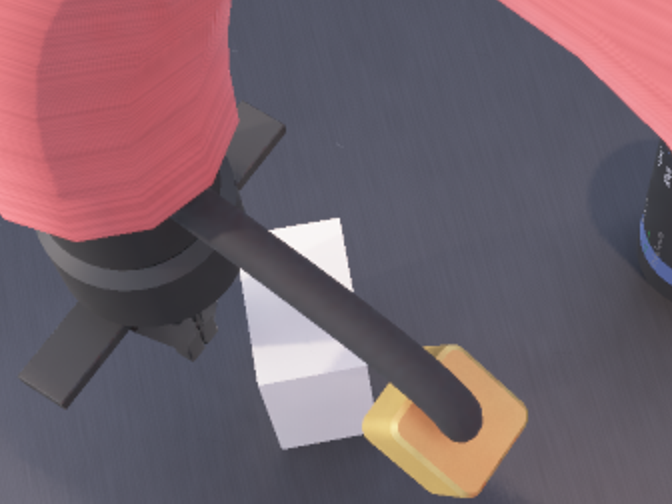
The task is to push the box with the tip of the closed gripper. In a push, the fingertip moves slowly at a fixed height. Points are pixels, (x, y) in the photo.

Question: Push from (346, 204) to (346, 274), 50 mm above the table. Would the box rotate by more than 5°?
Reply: Yes
